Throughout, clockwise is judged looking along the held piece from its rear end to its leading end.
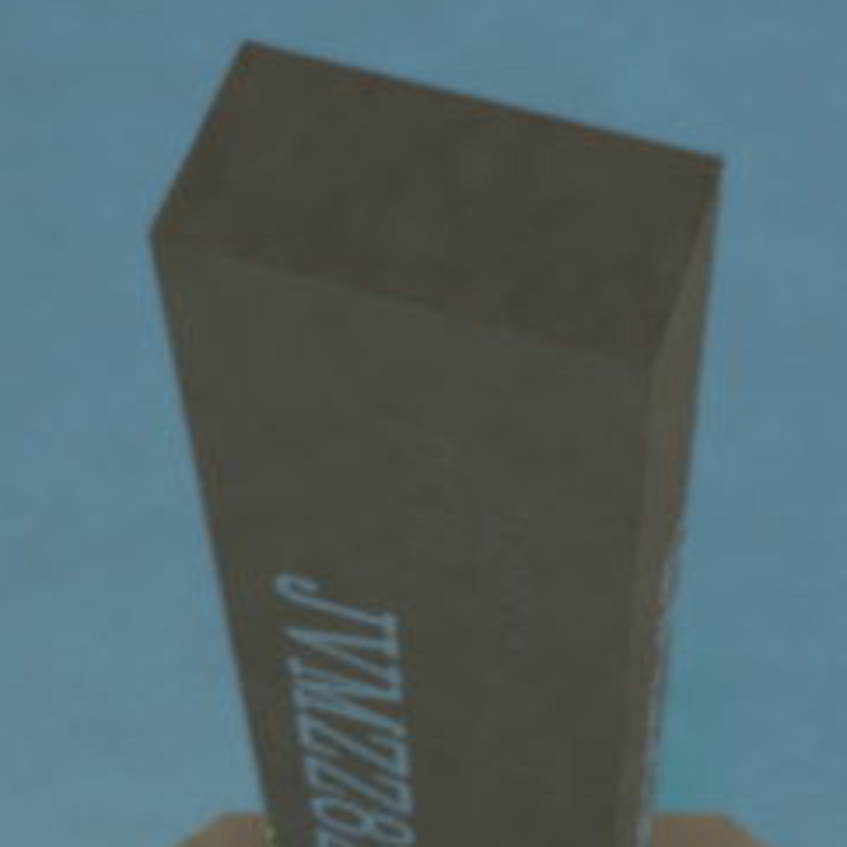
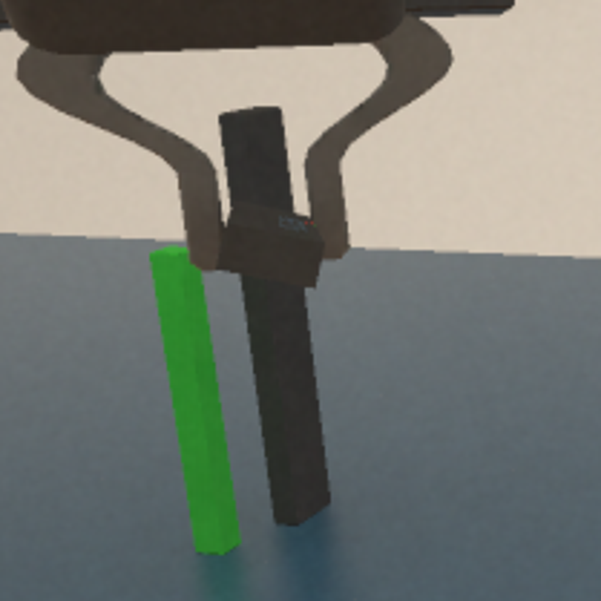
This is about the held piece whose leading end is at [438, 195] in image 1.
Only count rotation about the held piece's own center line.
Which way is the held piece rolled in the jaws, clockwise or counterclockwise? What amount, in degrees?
Counterclockwise, 18°
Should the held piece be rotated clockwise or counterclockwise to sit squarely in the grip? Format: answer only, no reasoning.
Clockwise
